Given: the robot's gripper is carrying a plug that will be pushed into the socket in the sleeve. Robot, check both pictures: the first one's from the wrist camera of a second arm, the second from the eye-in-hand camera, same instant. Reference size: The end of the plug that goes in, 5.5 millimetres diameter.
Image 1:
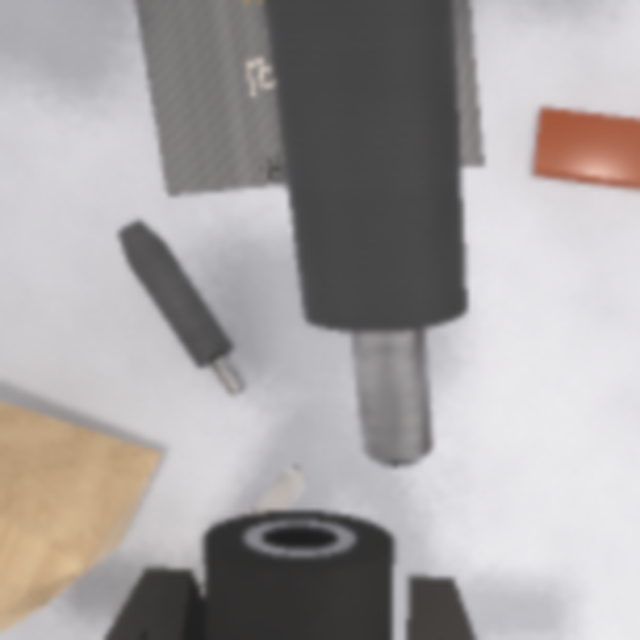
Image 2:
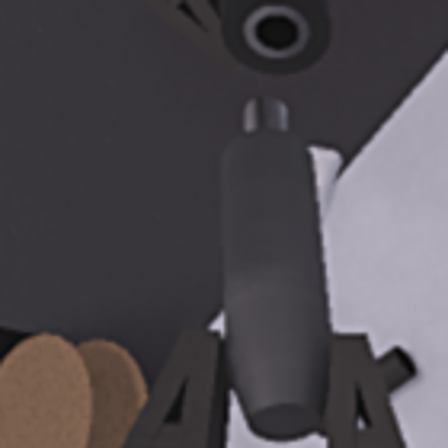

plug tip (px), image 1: (399, 458)
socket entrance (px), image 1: (300, 538)
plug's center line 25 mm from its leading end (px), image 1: (367, 88)
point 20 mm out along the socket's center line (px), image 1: (296, 253)
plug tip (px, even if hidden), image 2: (265, 110)
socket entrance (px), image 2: (277, 32)
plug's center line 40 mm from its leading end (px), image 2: (280, 347)
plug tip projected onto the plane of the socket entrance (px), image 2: (263, 79)
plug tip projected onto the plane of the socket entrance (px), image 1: (397, 526)

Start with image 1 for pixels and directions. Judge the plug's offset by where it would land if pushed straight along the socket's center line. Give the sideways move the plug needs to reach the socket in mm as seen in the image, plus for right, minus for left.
-7.4 mm

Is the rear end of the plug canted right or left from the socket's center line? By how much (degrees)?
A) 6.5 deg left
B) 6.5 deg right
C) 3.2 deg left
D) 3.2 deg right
A

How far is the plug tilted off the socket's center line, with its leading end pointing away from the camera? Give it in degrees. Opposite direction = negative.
6.1

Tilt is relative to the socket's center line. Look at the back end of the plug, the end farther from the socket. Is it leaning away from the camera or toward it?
Toward it

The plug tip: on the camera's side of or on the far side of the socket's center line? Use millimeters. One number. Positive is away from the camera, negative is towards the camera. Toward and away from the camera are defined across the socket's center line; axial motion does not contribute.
3.4

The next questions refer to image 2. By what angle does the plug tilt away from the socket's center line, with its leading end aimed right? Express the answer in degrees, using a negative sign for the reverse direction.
0.3

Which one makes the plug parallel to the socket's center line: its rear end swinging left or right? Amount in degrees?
right, 0.3 deg

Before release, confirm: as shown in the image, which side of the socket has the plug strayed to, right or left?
Left

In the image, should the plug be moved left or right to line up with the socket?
Right
